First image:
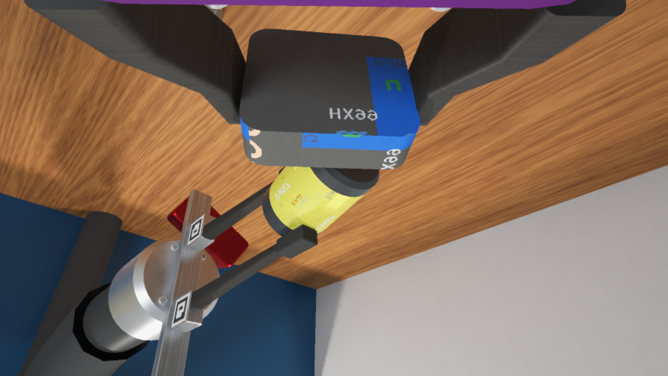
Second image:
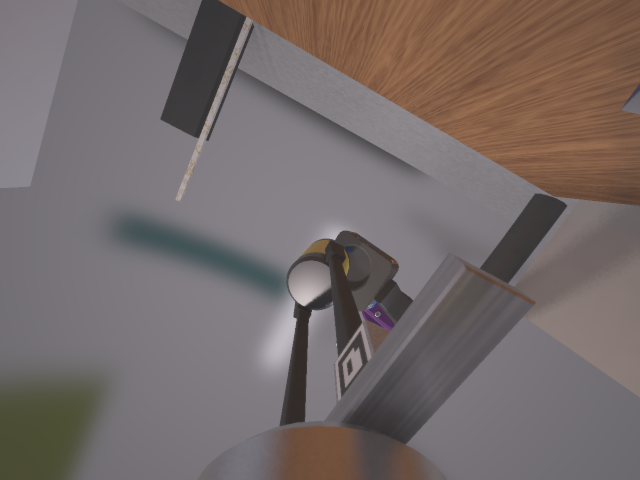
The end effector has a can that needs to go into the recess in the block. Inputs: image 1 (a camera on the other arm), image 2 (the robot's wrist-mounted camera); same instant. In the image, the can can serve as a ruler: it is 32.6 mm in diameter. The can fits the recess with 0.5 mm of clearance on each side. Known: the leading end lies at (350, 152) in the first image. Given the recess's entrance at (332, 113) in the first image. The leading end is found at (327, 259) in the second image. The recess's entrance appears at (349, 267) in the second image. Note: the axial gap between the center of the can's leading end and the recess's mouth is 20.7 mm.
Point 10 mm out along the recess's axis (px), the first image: (329, 133)
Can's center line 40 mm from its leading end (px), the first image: (301, 203)
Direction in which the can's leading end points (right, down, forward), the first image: [0.54, -0.53, -0.65]
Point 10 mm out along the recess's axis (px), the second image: (343, 267)
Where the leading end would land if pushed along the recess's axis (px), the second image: (340, 259)
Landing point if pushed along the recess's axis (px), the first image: (358, 114)
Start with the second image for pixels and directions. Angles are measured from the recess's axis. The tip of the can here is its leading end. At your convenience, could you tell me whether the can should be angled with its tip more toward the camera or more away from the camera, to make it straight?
Toward
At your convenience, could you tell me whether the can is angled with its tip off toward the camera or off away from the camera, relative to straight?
Away
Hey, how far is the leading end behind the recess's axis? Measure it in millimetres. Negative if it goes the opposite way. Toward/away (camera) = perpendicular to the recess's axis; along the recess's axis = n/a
7.4
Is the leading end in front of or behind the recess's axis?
Behind
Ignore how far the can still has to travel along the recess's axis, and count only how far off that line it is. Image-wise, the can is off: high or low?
High
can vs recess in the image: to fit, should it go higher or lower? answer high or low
low
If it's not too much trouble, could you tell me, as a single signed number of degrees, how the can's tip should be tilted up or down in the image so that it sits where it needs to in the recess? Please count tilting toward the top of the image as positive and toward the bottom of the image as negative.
-17.4°
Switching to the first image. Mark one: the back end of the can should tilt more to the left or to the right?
right
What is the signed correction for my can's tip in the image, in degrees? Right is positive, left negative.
-25.3°
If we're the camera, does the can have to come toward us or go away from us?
toward us
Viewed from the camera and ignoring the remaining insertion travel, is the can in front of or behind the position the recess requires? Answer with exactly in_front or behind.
behind
